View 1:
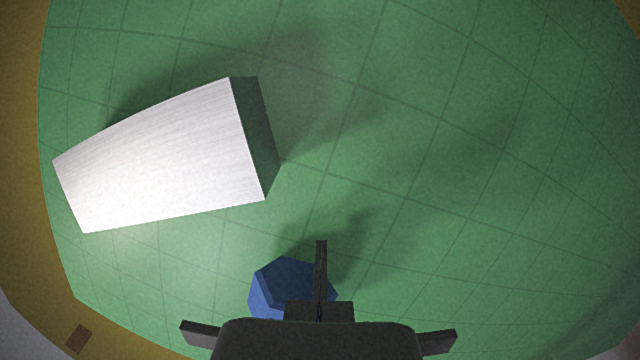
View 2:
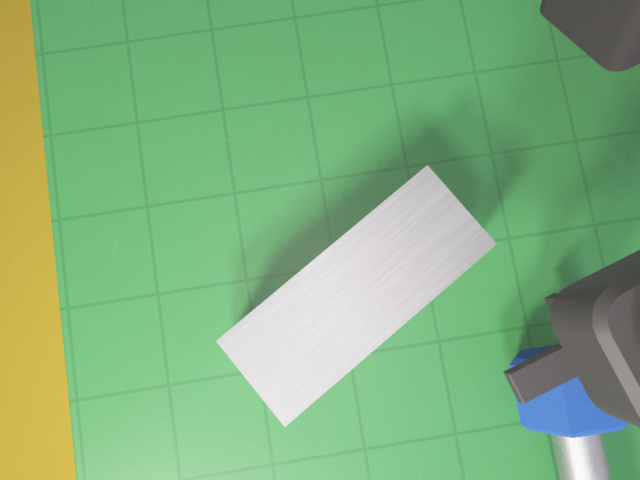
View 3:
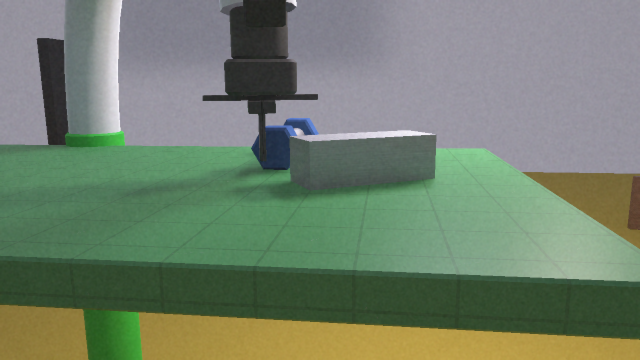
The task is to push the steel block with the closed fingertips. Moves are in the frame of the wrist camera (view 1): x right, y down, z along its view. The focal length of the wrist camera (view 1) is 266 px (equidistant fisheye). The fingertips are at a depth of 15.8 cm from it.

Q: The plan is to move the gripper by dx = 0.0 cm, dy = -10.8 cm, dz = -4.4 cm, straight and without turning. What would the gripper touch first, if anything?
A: Nothing

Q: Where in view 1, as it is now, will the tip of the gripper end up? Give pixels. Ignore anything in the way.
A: [320, 47]

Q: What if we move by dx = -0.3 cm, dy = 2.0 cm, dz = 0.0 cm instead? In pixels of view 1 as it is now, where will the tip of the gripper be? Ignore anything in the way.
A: [316, 285]
